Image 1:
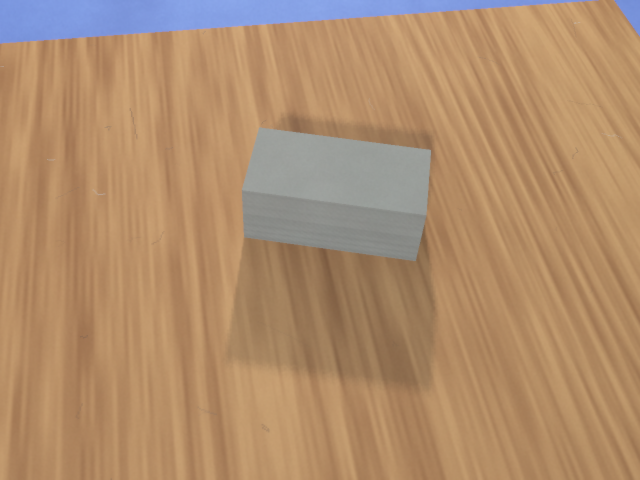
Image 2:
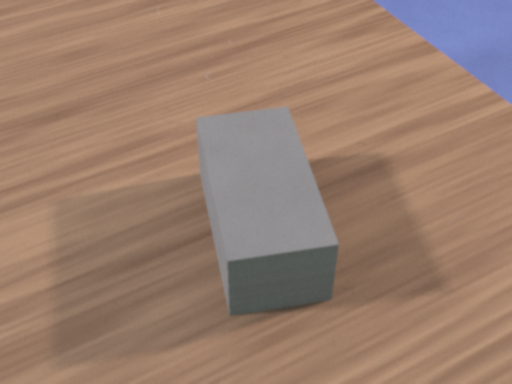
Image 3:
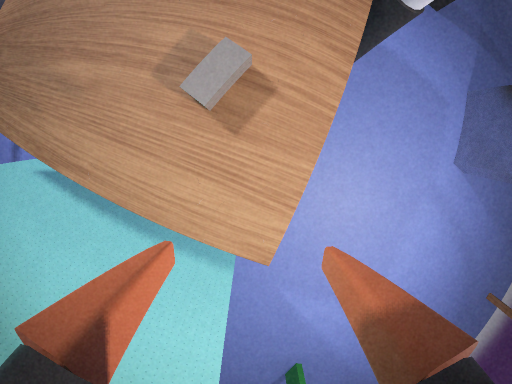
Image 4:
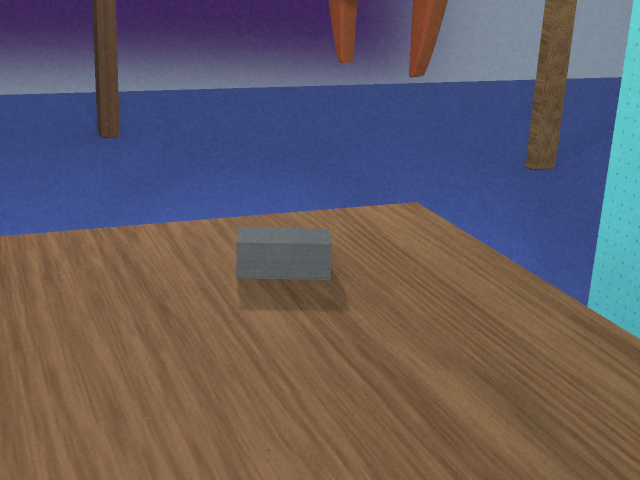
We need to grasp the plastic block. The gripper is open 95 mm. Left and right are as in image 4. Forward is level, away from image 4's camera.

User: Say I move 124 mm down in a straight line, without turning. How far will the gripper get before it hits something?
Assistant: All the way
